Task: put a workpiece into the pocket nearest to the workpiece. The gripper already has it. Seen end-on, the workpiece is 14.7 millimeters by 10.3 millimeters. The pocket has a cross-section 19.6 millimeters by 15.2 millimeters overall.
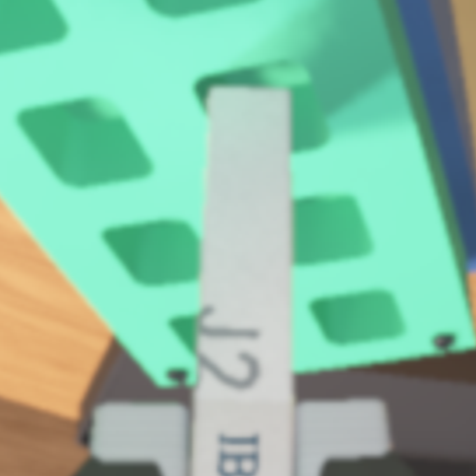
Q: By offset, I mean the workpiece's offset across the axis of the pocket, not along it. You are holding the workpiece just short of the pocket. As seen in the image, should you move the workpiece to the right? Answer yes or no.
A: Yes
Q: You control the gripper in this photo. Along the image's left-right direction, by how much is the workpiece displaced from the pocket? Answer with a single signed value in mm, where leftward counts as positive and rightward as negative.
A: +1.8 mm
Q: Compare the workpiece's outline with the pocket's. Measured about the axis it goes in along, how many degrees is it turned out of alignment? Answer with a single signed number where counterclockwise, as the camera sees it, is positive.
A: -17 degrees
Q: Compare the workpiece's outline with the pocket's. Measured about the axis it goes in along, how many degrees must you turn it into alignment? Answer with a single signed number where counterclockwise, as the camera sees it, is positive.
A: +17 degrees
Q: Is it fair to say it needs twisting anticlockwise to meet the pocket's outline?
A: Yes
